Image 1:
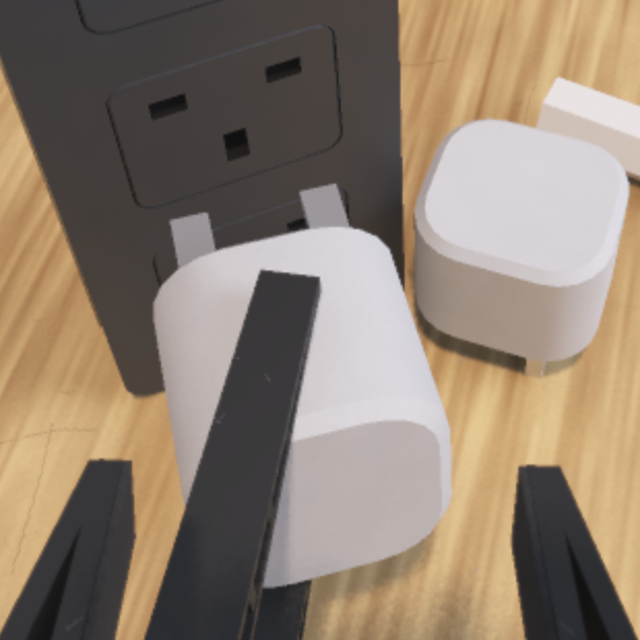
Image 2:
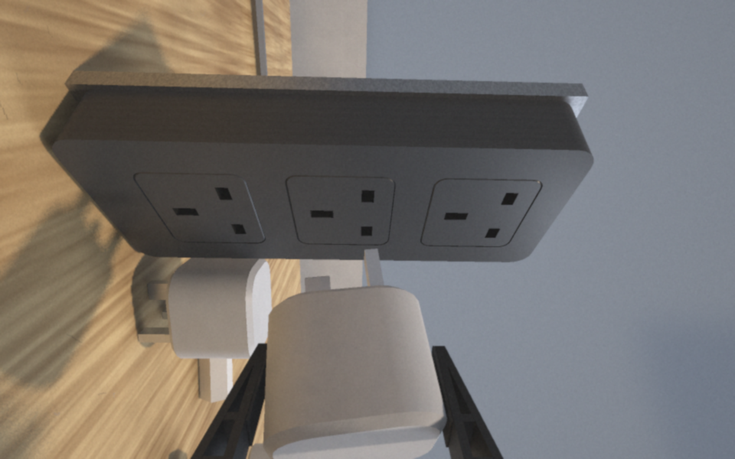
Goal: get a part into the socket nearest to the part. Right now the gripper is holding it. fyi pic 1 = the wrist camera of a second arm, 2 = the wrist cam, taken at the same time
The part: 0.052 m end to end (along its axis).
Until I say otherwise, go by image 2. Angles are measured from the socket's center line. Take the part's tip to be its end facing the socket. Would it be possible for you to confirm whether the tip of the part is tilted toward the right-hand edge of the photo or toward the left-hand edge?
It is tilted toward the left-hand edge.
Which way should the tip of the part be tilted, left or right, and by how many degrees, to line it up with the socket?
Right, 7 degrees
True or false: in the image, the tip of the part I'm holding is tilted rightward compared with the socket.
False
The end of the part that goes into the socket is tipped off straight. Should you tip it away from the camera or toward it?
toward
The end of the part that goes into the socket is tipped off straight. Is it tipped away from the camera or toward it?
away
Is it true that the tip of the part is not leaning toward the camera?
Yes
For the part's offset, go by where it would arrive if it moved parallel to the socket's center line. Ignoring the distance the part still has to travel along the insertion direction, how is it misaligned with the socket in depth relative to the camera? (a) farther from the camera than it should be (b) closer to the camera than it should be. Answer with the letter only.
b
